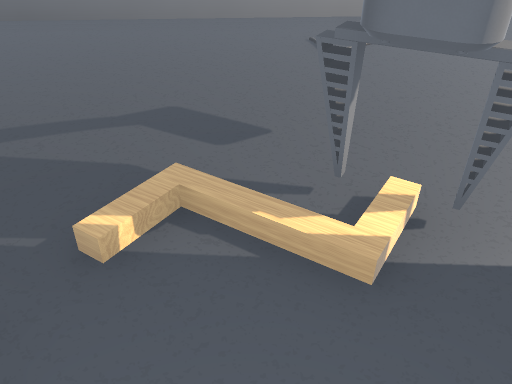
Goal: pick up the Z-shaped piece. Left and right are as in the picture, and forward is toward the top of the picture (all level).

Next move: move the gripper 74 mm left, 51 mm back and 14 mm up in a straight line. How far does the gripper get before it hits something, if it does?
All the way
